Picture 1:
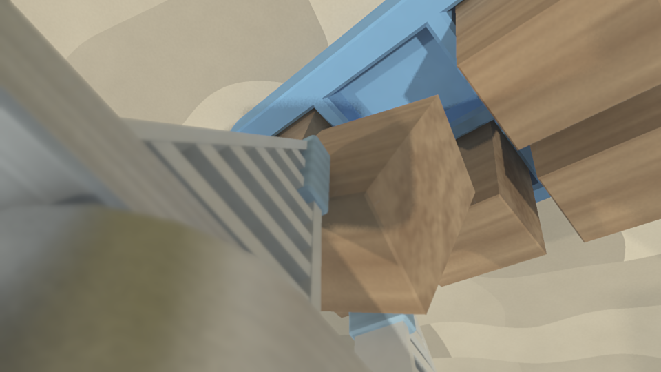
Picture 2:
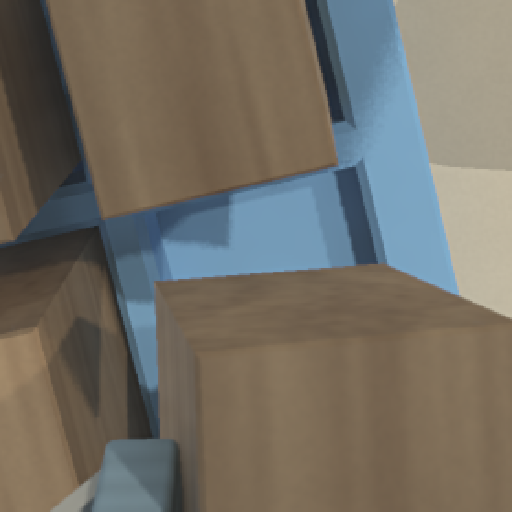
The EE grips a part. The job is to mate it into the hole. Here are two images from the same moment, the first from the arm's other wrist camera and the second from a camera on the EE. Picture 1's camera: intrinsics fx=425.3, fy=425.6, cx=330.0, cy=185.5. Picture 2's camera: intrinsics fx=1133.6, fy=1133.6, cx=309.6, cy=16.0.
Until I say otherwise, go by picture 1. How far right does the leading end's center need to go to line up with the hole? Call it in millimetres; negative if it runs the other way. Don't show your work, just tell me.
-0.6
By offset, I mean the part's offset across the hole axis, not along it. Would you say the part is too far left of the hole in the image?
No
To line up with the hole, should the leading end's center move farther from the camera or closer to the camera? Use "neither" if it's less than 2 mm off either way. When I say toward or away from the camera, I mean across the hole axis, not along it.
neither
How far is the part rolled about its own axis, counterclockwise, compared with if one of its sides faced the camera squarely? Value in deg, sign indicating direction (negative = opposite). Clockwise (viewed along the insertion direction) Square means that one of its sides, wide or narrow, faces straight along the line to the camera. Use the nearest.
-36
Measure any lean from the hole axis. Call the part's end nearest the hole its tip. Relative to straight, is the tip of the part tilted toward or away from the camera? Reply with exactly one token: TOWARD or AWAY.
AWAY
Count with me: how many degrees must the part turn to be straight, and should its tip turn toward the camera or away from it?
4 degrees, toward the camera.
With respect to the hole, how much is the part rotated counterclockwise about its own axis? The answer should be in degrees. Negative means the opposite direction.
-12
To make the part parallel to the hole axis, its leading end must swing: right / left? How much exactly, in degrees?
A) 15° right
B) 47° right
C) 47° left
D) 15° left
D
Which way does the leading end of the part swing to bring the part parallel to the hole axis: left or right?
Left
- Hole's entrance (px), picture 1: (402, 103)
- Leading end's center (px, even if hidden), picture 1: (395, 158)
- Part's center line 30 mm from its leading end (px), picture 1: (341, 232)
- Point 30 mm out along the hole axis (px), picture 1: (391, 165)
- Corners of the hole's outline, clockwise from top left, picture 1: (326, 99), (425, 28), (482, 106), (383, 161)
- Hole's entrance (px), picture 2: (280, 322)
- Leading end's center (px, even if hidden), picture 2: (277, 426)
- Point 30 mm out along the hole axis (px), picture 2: (276, 429)
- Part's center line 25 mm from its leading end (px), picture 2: (331, 502)
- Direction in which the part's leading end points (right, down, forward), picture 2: [-0.21, 0.09, 0.97]
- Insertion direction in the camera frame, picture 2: [-0.01, -0.10, 1.00]
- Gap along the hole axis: 27.6 mm
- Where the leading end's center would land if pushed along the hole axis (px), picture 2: (281, 328)
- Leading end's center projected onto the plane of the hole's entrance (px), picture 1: (404, 102)
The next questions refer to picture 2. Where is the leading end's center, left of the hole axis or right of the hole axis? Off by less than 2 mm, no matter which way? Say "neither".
neither
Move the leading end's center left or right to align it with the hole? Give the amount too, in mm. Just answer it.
Left, 0.1 mm
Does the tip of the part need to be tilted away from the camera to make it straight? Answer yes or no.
no
